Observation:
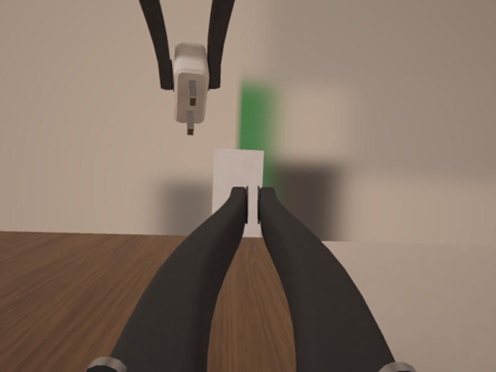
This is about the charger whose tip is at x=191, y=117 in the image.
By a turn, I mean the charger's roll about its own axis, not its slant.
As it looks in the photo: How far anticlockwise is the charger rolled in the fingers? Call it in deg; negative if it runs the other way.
-4.8
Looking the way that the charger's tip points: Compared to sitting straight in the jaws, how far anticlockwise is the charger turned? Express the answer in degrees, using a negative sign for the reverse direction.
4.8
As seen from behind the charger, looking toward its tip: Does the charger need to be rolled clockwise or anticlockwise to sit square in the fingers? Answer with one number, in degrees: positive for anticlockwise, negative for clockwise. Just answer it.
-4.8
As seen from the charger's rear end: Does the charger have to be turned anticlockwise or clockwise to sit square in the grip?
Clockwise
